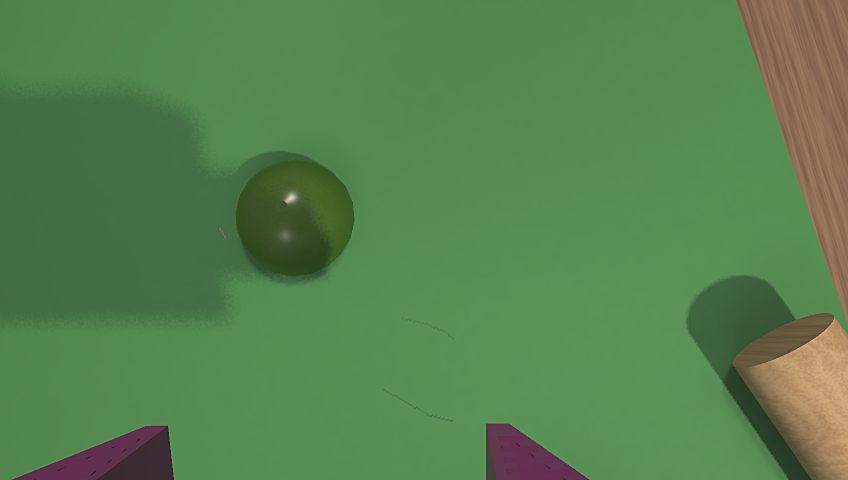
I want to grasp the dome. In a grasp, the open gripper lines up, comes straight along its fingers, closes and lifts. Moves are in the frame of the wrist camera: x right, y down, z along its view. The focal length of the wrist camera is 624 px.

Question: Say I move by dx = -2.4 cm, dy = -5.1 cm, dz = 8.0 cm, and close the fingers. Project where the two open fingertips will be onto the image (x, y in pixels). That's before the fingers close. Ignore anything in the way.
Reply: (197, 204) and (383, 201)

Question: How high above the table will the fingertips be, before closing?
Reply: 0.8 cm

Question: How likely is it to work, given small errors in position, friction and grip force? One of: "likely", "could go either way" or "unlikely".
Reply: could go either way
